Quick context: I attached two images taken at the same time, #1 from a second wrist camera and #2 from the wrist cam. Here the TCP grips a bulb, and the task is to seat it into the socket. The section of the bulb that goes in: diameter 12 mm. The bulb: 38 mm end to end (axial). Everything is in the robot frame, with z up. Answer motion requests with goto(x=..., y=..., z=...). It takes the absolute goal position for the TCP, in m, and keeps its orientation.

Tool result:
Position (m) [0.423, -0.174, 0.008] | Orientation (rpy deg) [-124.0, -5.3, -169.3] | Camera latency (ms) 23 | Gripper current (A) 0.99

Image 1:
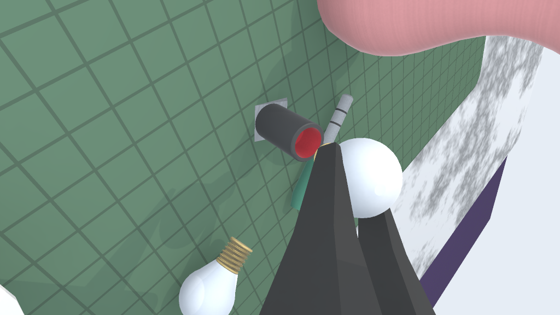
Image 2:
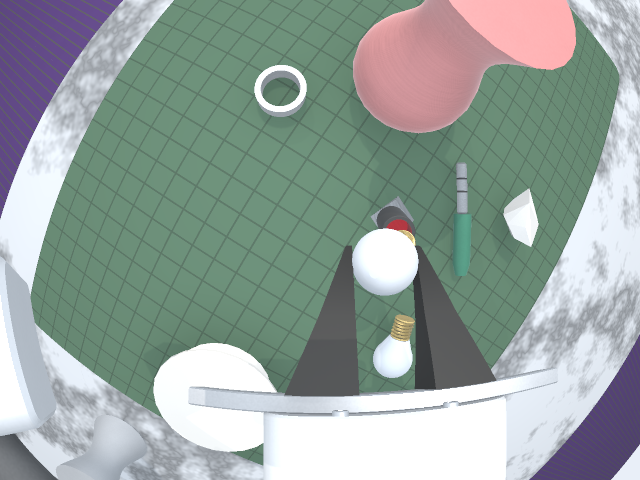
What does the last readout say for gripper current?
0.99 A

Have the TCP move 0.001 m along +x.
goto(x=0.424, y=-0.174, z=0.008)
